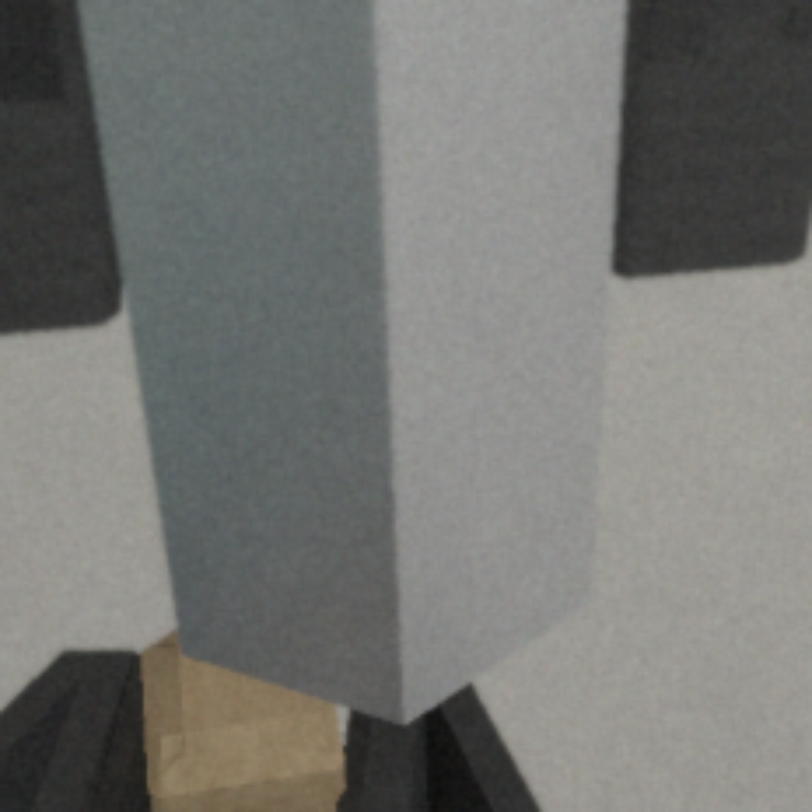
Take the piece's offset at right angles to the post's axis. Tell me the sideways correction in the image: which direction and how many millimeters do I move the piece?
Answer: Left, 7.2 mm
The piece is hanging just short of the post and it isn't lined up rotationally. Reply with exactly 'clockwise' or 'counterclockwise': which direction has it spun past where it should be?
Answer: clockwise
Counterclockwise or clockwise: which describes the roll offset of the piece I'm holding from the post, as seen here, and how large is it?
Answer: Clockwise, 2°.
